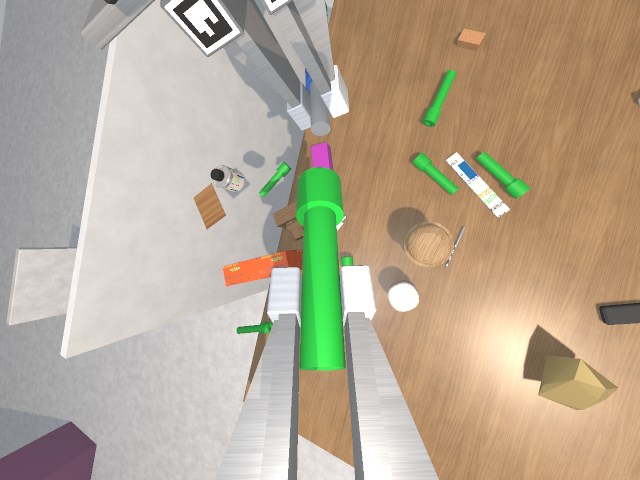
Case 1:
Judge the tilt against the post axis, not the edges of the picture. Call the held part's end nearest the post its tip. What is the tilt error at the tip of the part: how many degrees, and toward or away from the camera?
16.0° away from the camera
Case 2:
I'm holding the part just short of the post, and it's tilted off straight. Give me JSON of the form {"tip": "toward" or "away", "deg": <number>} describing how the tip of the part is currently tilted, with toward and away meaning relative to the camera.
{"tip": "away", "deg": 16.0}
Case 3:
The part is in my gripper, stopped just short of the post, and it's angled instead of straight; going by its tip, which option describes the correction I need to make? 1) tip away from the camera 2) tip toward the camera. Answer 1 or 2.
2
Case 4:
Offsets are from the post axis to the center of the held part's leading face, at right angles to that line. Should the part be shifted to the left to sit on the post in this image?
No
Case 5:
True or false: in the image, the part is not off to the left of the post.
False
